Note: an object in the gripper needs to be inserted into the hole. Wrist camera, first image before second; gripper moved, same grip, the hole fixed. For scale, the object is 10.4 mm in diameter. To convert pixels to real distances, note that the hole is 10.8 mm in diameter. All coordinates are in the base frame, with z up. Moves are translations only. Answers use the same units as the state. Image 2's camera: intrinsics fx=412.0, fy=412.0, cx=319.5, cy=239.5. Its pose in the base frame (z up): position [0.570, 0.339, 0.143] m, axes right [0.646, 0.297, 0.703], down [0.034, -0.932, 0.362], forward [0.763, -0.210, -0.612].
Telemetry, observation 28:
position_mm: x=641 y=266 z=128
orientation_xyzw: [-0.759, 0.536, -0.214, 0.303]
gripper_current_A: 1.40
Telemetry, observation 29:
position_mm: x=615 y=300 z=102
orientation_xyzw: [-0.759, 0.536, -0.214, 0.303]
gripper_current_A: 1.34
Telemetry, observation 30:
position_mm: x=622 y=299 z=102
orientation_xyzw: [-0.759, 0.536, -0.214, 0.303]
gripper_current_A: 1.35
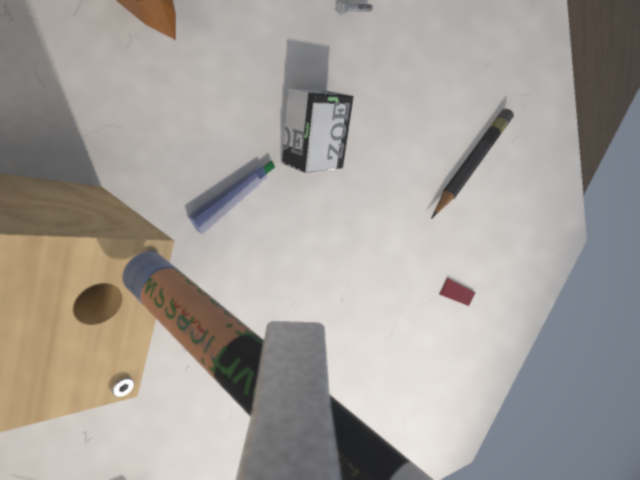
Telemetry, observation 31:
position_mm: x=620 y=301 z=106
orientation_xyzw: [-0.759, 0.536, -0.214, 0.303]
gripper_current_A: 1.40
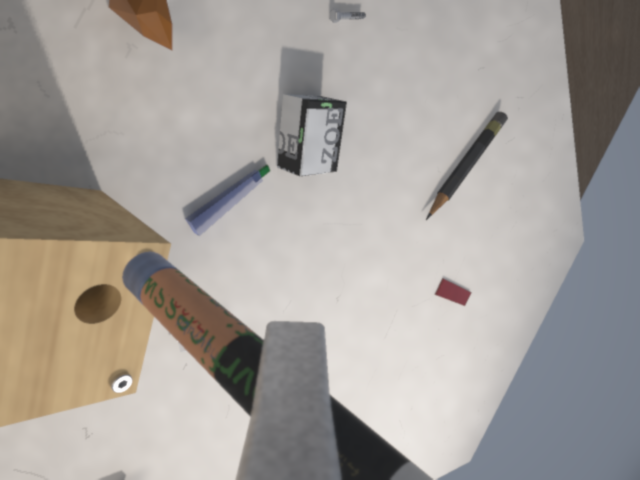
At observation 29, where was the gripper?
x=615 y=300 z=102
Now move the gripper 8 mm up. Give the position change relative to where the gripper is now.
x=0 y=0 z=8
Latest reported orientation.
[-0.759, 0.536, -0.214, 0.303]
